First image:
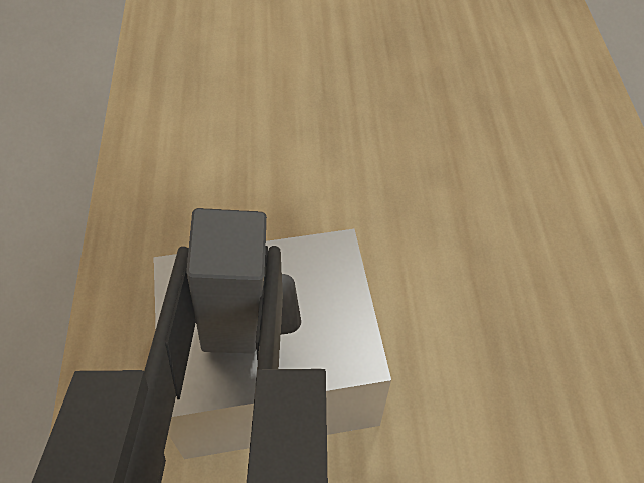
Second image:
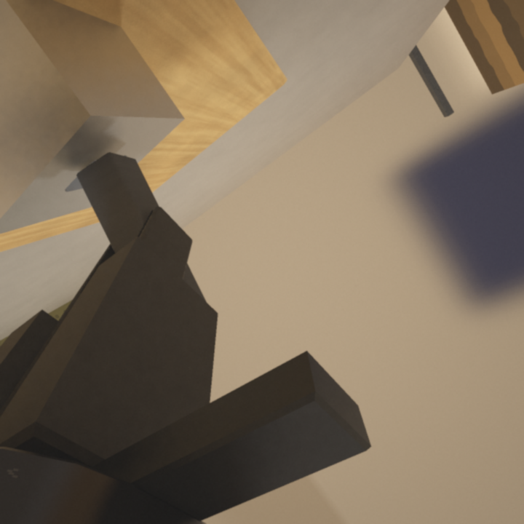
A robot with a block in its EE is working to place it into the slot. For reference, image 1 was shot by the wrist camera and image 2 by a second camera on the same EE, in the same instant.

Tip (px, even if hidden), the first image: (230, 327)
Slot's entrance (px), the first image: (264, 305)
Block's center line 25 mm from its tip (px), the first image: (229, 300)
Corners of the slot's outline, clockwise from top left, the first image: (226, 281), (292, 272), (303, 331), (233, 342)
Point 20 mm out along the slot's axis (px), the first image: (259, 273)
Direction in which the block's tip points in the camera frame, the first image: [-0.12, 0.42, 0.90]
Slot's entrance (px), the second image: (97, 173)
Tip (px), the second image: (106, 165)
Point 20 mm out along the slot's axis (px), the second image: (128, 215)
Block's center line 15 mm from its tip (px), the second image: (125, 202)
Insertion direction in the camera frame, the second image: [-0.57, -0.81, -0.14]
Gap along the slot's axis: 3.4 mm
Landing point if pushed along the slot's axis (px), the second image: (100, 158)
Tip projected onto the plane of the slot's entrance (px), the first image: (231, 331)

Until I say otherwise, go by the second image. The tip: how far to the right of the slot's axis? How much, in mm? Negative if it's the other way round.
4.5

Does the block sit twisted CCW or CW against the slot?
It sits twisted 9.2° CW.

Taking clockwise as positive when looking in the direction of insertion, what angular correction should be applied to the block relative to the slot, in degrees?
-9.2°

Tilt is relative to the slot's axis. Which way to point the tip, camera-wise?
Toward the camera.

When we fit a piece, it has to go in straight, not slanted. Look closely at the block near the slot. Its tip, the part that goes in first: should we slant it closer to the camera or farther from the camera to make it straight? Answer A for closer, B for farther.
A

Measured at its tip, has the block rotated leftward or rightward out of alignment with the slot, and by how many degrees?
Rightward, 10.2°

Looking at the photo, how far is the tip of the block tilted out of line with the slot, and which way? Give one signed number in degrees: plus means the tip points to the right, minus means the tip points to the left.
10.2°

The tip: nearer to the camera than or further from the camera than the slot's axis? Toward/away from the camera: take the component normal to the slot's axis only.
Nearer

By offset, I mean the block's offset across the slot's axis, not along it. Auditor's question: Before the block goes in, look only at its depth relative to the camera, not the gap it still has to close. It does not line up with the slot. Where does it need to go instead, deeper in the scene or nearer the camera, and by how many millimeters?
Deeper in the scene, 12.5 mm
